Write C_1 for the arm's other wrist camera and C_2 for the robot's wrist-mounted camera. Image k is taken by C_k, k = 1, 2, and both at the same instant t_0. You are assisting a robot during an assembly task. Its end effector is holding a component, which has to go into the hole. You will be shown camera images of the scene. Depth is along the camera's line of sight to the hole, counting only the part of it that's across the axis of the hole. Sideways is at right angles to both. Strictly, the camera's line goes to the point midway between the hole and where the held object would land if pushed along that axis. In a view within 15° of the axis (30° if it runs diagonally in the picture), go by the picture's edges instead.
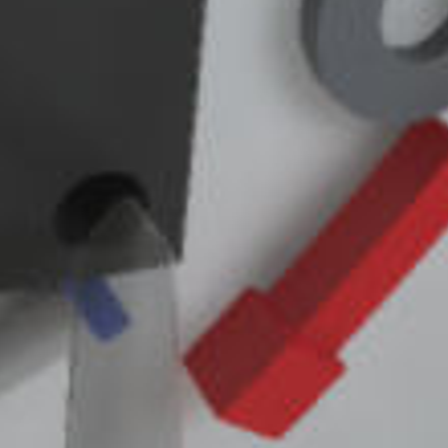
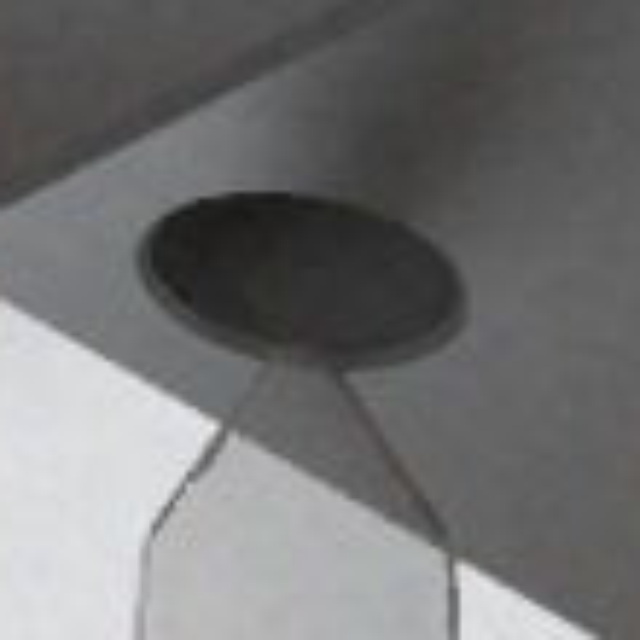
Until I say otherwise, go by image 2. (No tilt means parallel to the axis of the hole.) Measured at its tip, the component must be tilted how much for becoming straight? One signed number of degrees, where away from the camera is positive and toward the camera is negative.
-20°
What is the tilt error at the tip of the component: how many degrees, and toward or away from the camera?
20° away from the camera
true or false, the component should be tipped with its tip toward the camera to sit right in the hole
true
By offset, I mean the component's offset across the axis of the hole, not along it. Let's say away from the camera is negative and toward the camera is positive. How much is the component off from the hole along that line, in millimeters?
-3.9 mm
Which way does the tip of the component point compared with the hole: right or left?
Left
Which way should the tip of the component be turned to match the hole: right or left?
Right
